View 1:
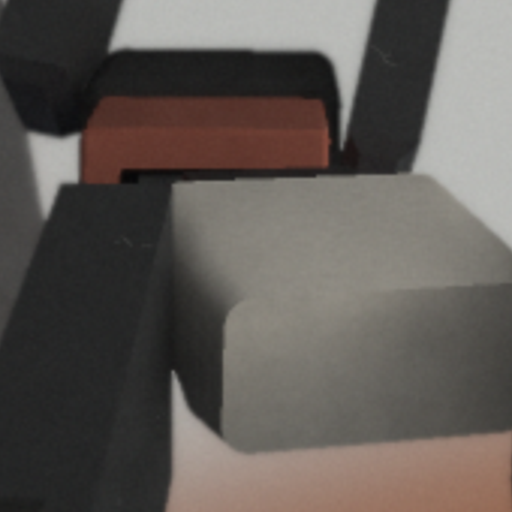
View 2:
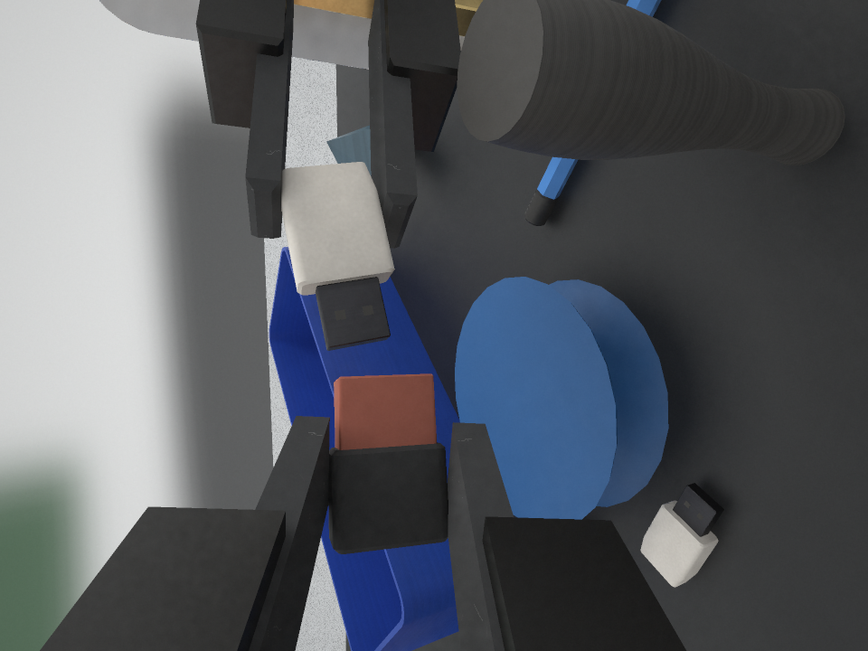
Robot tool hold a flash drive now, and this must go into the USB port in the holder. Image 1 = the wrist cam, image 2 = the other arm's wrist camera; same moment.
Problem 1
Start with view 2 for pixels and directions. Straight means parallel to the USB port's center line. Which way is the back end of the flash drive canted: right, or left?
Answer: It's canted left.
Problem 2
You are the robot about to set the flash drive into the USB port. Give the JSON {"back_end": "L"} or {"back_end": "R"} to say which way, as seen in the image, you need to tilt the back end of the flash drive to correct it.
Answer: {"back_end": "R"}
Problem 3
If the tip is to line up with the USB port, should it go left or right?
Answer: right
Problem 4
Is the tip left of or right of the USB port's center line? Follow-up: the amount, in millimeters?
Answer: left, 4 mm
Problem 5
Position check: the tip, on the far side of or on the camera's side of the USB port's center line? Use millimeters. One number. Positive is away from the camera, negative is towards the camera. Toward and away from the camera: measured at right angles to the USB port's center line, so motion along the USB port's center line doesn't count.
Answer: -2
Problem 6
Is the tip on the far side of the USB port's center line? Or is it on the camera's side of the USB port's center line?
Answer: camera's side
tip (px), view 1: (267, 199)
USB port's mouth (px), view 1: (204, 200)
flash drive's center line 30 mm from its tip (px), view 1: (361, 336)
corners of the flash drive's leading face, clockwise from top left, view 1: (182, 170), (352, 164), (350, 226), (180, 234)
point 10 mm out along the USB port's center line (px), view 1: (198, 235)
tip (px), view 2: (359, 343)
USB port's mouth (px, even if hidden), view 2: (382, 377)
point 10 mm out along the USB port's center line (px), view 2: (380, 326)
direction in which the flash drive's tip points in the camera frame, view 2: [0.22, 0.97, -0.13]
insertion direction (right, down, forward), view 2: [0.05, 0.99, -0.16]
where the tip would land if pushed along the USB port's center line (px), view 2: (360, 377)
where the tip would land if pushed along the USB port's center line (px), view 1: (268, 178)
